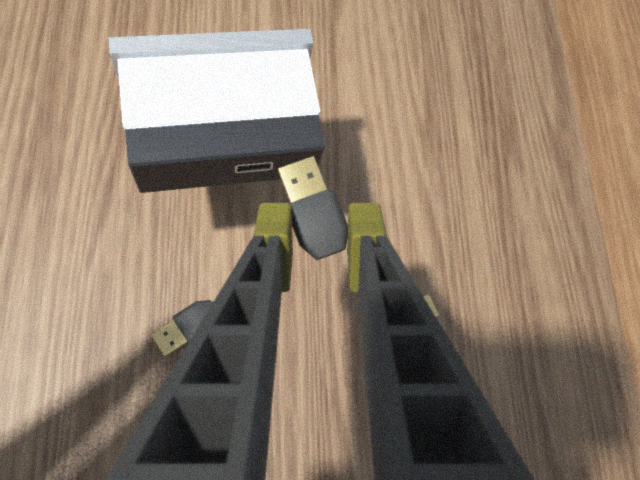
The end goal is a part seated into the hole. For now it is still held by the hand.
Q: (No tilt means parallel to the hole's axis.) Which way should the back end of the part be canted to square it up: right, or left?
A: It should be canted left.
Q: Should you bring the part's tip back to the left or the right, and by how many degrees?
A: The right, 11°
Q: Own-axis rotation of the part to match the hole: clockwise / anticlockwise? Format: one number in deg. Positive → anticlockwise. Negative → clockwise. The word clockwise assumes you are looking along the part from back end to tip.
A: -8
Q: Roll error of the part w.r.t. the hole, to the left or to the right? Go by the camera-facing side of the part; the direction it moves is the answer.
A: left
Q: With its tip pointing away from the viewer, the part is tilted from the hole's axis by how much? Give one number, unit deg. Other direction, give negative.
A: -6
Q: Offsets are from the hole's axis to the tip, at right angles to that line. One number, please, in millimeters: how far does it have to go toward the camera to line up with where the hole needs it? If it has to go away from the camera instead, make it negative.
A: -27.5 mm
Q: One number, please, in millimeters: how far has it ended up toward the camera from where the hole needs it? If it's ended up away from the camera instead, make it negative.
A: +27.5 mm
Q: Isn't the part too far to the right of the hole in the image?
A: Yes
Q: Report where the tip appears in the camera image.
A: (296, 164)
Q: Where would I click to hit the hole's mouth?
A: (254, 167)
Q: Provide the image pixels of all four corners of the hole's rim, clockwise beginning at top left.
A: (237, 166), (271, 163), (270, 169), (237, 172)
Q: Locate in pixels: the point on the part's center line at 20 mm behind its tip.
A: (318, 221)
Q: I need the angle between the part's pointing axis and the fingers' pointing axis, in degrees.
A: 52
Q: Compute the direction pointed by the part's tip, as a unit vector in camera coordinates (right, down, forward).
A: [-0.36, -0.92, 0.16]
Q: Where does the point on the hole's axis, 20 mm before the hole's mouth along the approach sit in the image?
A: (261, 217)
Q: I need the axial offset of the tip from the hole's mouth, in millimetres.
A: 14.1
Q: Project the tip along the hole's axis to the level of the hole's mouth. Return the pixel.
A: (288, 125)
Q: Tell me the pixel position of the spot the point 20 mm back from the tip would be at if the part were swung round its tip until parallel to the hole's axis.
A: (306, 222)
